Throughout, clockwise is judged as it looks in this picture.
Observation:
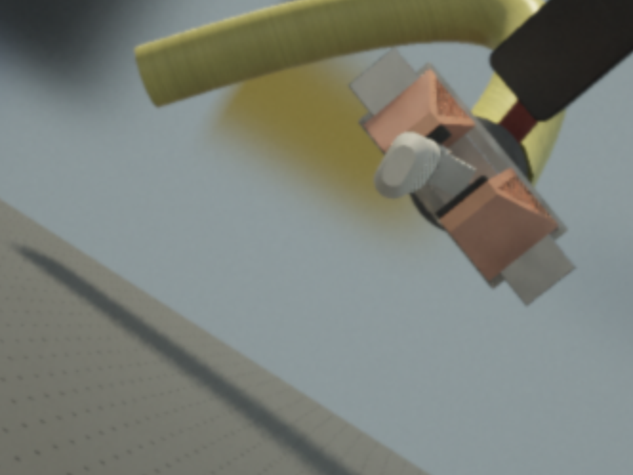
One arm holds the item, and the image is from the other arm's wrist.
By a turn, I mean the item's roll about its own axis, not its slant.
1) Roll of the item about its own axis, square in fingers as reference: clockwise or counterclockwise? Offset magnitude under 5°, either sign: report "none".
counterclockwise
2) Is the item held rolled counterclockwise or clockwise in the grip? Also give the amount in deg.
21° counterclockwise
